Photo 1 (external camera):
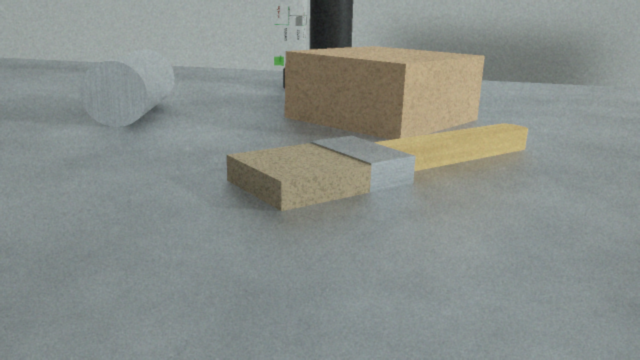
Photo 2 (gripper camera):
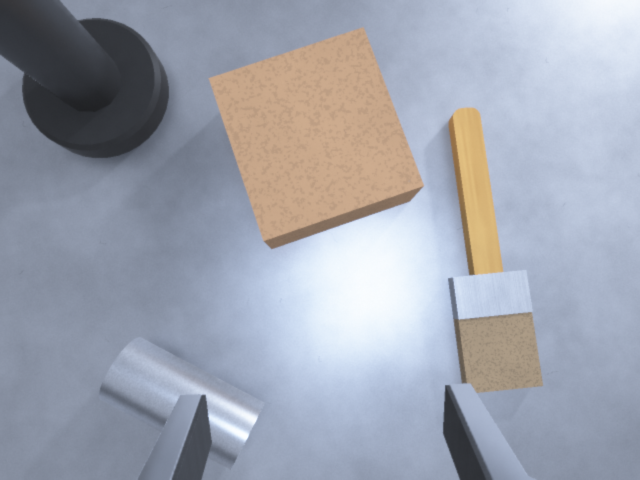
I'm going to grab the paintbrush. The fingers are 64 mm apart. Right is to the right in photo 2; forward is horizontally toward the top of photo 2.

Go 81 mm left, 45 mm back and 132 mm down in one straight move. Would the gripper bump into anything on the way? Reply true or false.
false
